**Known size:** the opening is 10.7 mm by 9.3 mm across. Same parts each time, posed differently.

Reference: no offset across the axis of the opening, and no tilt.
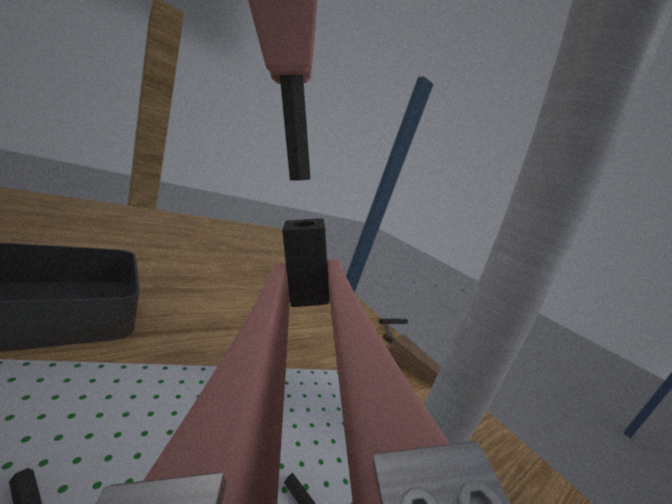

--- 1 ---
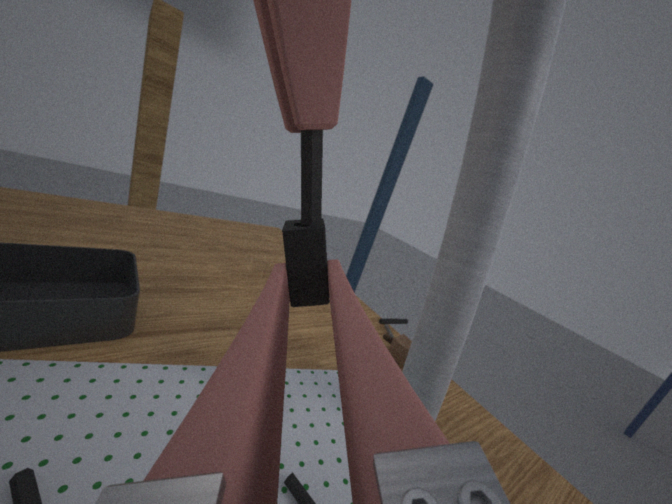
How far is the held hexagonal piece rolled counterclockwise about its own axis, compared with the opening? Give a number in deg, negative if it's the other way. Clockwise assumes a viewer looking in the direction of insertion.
+3
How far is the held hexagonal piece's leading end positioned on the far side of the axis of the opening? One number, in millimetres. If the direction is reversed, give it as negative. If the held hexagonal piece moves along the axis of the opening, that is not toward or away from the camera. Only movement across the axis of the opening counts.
-2
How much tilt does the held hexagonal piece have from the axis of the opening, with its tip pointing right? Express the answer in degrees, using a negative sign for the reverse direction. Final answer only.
-5
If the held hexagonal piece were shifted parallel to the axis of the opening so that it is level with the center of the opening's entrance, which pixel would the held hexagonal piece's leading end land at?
(311, 224)
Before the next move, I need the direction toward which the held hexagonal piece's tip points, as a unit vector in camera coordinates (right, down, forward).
[-0.03, 0.96, 0.29]
